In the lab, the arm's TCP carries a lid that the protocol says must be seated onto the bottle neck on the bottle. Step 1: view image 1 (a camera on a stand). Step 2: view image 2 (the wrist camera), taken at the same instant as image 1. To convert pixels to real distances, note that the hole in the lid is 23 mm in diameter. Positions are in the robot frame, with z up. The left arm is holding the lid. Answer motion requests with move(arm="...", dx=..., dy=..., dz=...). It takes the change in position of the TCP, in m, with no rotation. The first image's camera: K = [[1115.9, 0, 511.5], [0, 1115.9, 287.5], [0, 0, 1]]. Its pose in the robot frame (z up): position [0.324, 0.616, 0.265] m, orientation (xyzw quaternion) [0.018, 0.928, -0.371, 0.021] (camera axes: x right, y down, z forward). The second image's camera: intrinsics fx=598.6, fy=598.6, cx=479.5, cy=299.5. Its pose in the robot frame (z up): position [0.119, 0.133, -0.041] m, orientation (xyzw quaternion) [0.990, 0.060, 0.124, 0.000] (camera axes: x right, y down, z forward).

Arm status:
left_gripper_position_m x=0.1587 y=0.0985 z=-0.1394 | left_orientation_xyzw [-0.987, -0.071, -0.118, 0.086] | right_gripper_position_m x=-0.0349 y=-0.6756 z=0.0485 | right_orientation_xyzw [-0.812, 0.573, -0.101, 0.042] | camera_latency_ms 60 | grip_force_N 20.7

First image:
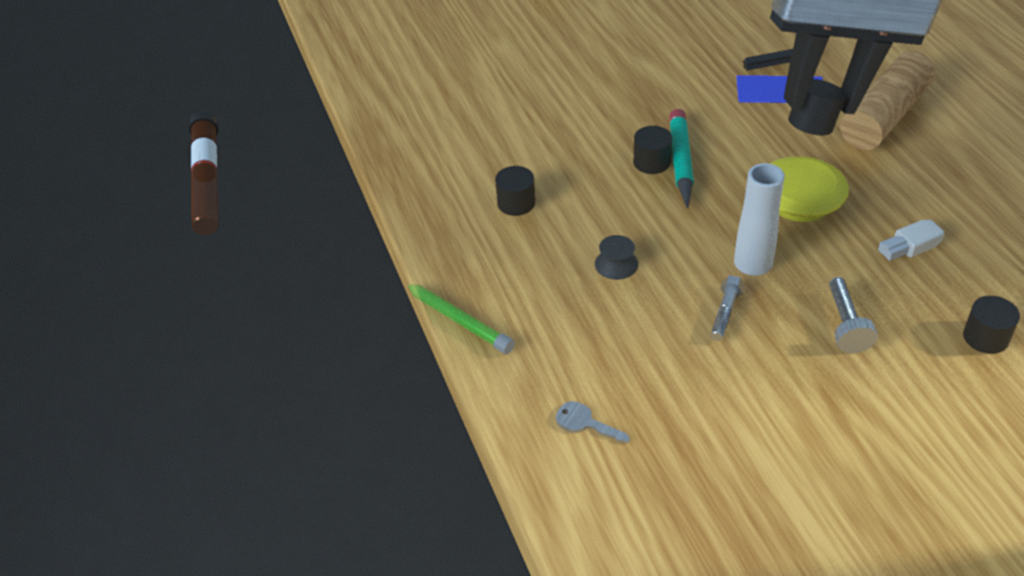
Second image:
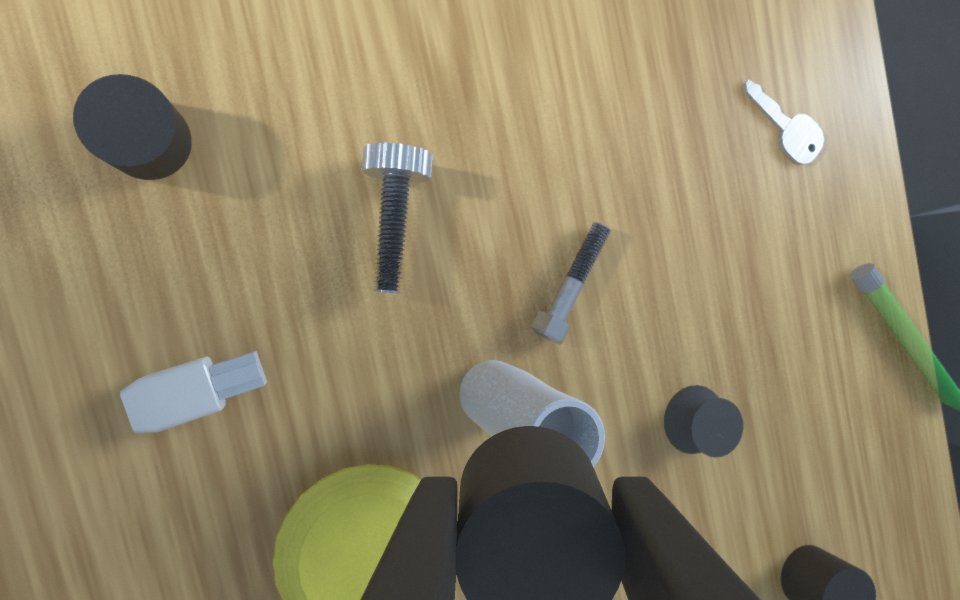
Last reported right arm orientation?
[-0.812, 0.573, -0.101, 0.042]
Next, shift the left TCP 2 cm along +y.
move(arm="left", dx=0.0000, dy=0.0200, dz=0.0000)
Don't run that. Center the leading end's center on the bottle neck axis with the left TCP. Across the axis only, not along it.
move(arm="left", dx=0.0223, dy=0.0029, dz=0.0000)
